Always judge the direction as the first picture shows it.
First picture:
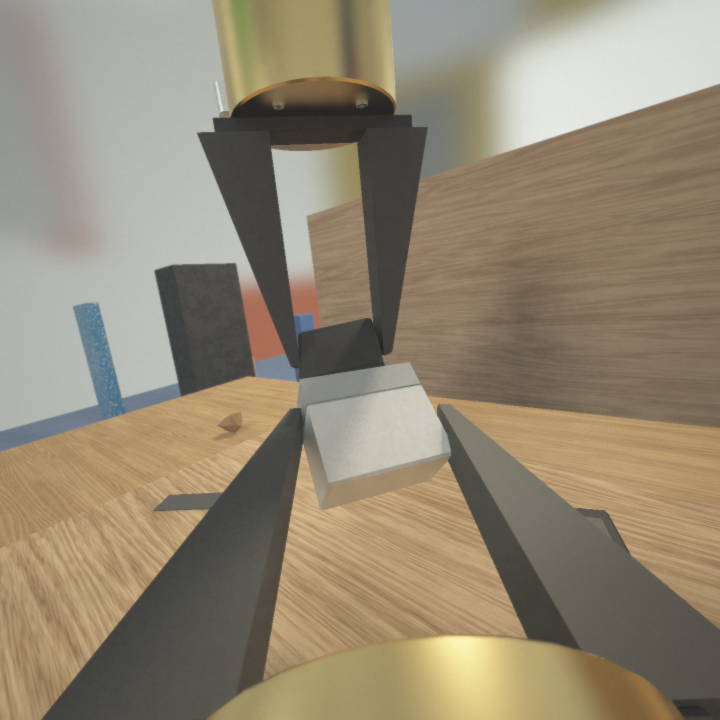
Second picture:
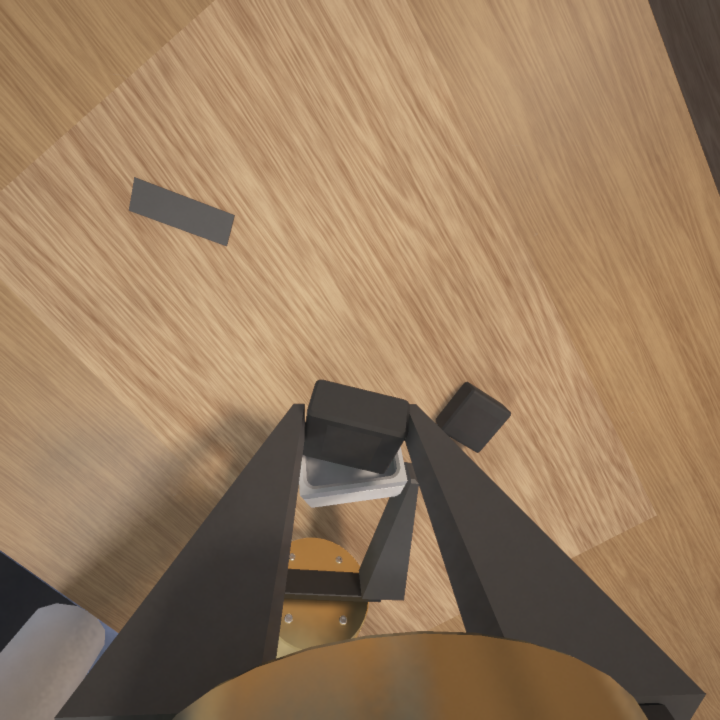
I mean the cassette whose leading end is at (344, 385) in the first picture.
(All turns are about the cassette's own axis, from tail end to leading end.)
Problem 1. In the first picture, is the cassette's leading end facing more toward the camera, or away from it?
toward
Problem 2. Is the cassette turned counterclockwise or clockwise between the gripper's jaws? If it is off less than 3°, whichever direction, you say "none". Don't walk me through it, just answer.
counterclockwise
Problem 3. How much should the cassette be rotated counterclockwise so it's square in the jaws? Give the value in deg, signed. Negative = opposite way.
-11
